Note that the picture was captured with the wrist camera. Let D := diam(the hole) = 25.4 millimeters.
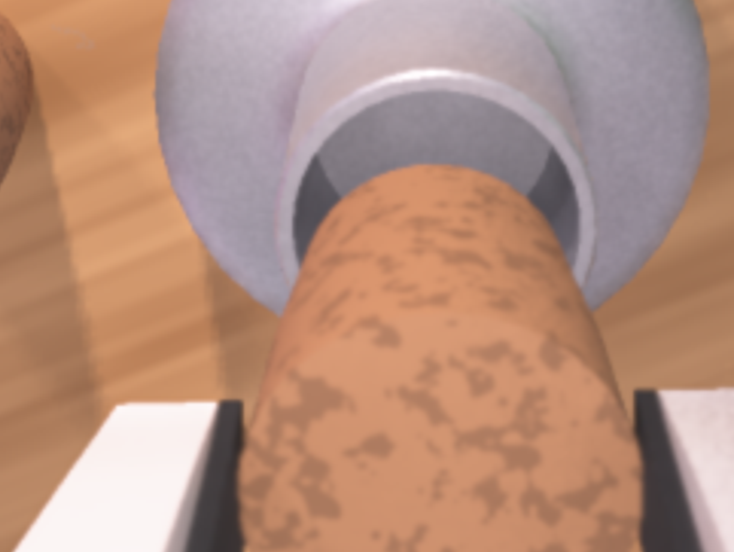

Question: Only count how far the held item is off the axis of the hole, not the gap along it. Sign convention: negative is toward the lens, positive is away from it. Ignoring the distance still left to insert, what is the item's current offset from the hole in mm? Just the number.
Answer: 1
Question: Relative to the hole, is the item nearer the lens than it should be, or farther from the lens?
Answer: Farther
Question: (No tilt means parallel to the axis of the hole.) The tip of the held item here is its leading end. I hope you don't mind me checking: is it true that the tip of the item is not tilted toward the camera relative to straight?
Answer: No
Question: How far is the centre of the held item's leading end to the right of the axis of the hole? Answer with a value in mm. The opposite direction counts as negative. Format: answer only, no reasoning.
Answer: 0
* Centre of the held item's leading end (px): [434, 289]
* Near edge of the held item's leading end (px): [431, 164]
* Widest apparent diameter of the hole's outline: 288 px
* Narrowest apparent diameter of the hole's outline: 272 px
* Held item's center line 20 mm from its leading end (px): [437, 398]
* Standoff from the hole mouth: 12 mm
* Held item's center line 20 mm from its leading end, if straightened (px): [437, 386]
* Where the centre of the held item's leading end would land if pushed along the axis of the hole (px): [433, 243]
